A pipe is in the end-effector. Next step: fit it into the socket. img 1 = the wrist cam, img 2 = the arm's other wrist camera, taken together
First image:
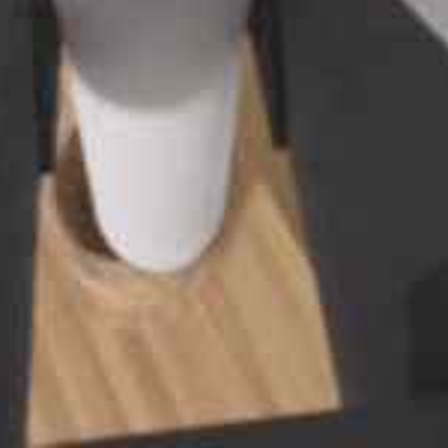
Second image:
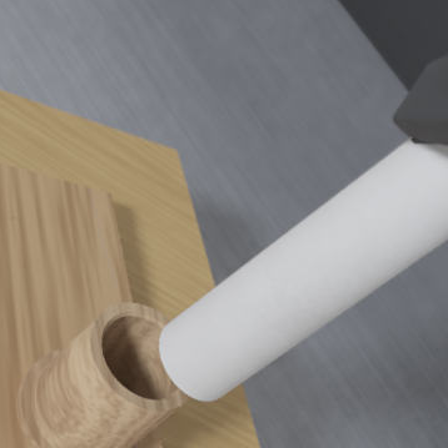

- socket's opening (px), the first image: [122, 174]
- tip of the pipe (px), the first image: [159, 188]
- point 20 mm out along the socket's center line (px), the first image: [105, 137]
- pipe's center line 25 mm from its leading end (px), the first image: [158, 137]
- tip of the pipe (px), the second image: [195, 359]
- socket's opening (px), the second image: [146, 354]
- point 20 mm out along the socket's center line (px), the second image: [207, 299]
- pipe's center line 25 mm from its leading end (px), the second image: [285, 293]
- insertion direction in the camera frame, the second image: [-0.70, 0.63, 0.35]
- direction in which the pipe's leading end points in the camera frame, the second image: [-0.75, 0.58, 0.32]
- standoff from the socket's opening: 9 mm
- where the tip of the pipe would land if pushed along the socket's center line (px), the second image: [166, 384]
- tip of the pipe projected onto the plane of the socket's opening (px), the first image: [165, 203]
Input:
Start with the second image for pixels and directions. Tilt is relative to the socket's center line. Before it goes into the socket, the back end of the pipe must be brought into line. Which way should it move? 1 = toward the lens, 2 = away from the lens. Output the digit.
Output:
1
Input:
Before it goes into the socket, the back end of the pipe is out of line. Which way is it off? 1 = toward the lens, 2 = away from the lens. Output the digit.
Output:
2
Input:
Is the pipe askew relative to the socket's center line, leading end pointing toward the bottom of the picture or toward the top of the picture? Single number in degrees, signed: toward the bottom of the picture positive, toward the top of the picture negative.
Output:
-4
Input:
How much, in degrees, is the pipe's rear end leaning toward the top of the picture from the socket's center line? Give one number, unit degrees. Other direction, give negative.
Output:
-4
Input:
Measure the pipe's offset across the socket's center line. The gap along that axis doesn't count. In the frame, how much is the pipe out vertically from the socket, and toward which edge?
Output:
7 mm, toward the bottom edge
